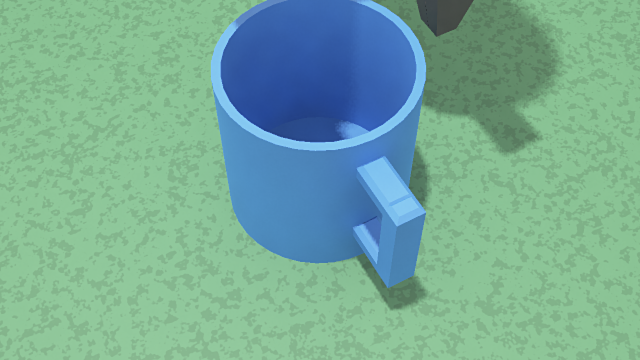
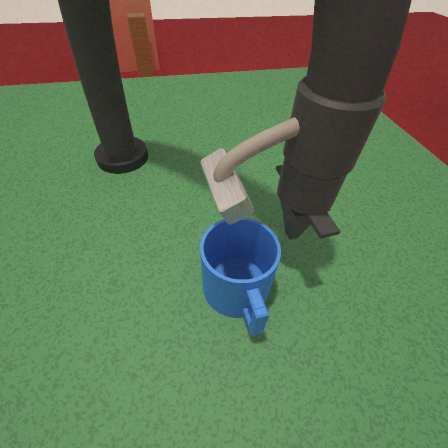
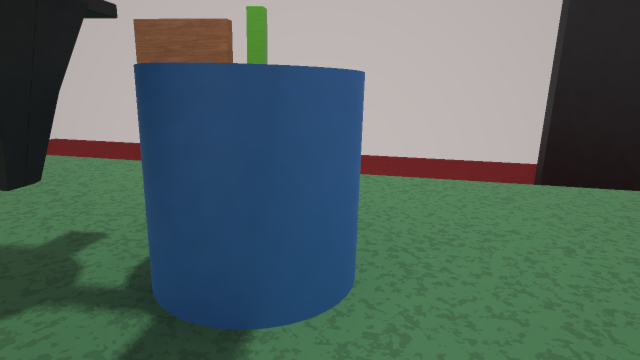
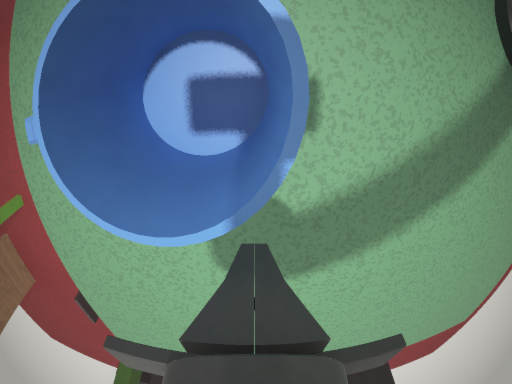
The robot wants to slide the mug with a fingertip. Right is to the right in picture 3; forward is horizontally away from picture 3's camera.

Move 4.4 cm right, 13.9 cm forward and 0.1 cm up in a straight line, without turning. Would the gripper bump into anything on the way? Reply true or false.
false
